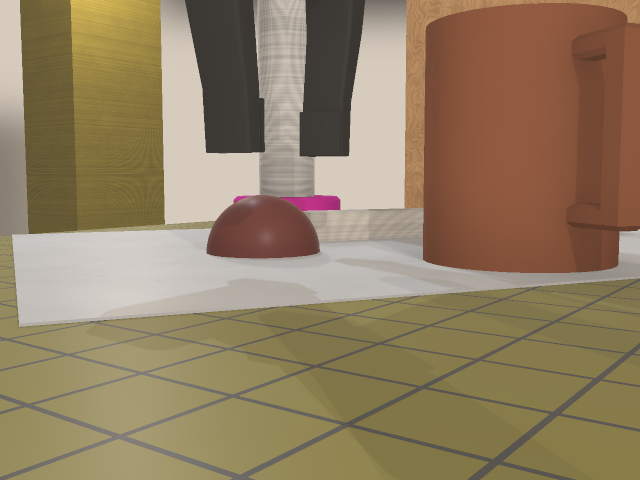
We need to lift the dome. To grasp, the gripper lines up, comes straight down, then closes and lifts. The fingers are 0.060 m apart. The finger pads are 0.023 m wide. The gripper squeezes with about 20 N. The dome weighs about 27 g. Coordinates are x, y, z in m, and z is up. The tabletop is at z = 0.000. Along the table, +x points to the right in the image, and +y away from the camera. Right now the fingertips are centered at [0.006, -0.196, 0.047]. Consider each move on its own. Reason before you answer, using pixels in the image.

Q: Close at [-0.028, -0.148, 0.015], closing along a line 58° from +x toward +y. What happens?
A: Open fingertips: [185, 222] and [259, 216]
Their height above the table: 0.015 m
Way in: clear.
The fingers overlap it by 0.008 m from their tips.
They meet a corner or a slope.
That's too steep for friction to hold.
Answer: It slips out as the fingers close.

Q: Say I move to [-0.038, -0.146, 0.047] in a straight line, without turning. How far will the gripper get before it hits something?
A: Path of the gripper's tip: [283, 154] to [205, 157]
Height above the table: 0.047 m to 0.047 m
Nothing is in the way.
Answer: All the way
